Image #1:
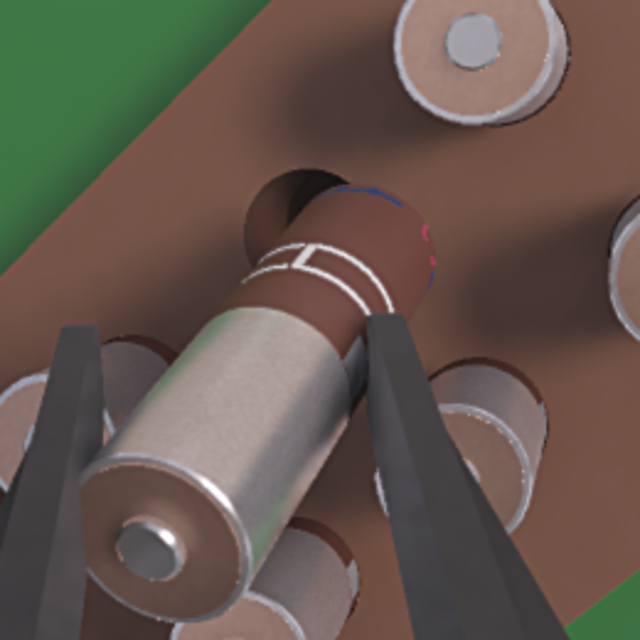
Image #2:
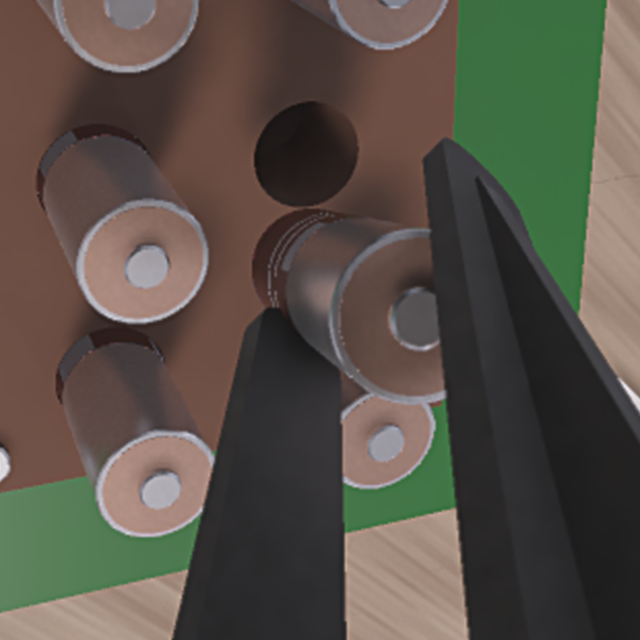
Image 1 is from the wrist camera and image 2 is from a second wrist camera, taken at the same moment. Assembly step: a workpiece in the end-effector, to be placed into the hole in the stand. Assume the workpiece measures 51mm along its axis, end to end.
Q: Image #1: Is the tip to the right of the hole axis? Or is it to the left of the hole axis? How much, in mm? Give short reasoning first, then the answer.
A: Tip at [364, 251], hole at [308, 235]
Gap along the axis ≈ 19.7 mm
Pushed straight in, it lands at [394, 236]
Its miss has a component of 86.7 px to the right
Scale that way ≈ 8.99 px/mm
Offset = 86.7 / 8.99 = 9.6 mm
Final answer: 9.6 mm right
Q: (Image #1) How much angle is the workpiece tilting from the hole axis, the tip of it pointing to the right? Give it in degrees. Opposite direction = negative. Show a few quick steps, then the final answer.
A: Tip at [364, 251]
50 mm back along its center line: [154, 543]
If it were straight, that would be at [237, 314]
The difference has a component of 96.6 px to the left
At about 14.33 px/mm, that's 96.6 / 14.33 = 6.7 mm
Its back end leans asin(6.7 / 50) = 8° that way, so its tip points to the right
Final answer: +8
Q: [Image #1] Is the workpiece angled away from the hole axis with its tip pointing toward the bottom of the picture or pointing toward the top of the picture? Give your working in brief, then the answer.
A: Tip at [364, 251]
50 mm back along its center line: [154, 543]
If it were straight, that would be at [237, 314]
The difference has a component of 244.4 px toward the bottom of the picture
At about 14.58 px/mm, that's 244.4 / 14.58 = 16.8 mm
Its back end leans asin(16.8 / 50) = 20° that way, so its tip points toward the top of the picture
Final answer: Up
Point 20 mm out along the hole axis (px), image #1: [266, 249]
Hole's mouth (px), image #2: [307, 155]
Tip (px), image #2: [310, 267]
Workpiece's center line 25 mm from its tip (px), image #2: [353, 287]
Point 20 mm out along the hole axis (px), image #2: [363, 207]
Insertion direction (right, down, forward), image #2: [-0.36, -0.37, 0.86]
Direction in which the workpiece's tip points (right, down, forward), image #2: [-0.20, -0.06, 0.98]
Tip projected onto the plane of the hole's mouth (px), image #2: [260, 210]
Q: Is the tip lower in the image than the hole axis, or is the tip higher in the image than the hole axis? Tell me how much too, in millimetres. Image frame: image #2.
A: 7.0 mm lower
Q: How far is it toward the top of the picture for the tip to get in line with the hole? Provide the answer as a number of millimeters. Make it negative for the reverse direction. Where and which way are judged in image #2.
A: +7.0
